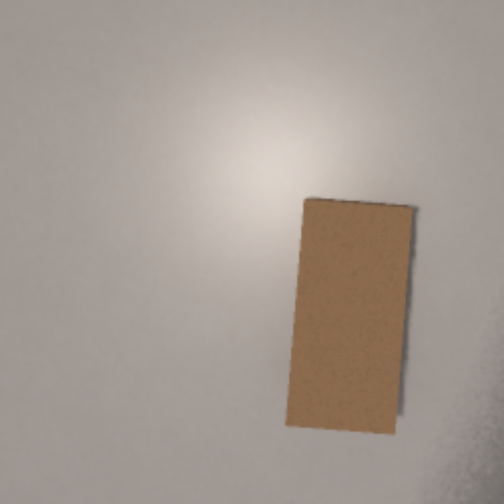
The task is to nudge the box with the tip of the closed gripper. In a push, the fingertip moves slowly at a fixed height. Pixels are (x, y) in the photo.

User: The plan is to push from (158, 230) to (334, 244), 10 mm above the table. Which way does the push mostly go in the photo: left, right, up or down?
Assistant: right

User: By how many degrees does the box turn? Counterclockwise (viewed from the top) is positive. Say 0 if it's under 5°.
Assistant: -28
